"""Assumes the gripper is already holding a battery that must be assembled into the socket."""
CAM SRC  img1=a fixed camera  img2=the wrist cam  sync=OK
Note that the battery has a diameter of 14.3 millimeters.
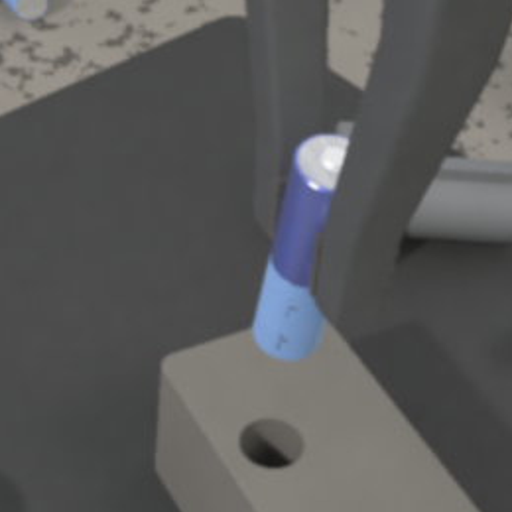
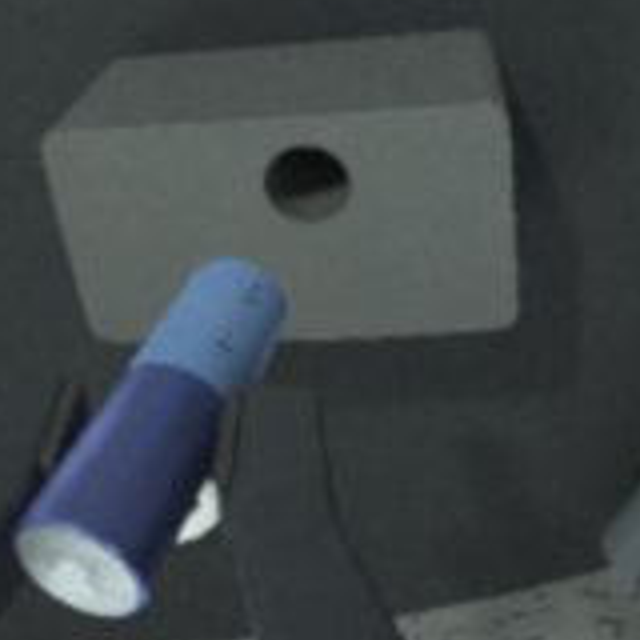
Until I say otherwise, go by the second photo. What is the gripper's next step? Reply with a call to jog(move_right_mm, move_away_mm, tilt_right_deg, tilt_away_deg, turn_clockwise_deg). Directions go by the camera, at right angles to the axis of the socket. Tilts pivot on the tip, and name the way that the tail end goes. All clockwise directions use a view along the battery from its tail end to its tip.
jog(5.1, 2.1, 8, -2, 0)
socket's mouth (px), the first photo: (271, 443)
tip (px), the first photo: (286, 333)
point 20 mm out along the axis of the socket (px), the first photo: (281, 386)
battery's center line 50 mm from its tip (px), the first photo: (334, 162)
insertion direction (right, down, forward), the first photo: [-0.09, 0.63, 0.77]
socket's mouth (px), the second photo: (307, 185)
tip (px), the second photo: (238, 301)
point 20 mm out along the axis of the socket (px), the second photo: (292, 243)
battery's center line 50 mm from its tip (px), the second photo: (75, 572)
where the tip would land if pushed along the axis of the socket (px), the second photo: (282, 166)
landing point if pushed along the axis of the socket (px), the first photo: (265, 460)
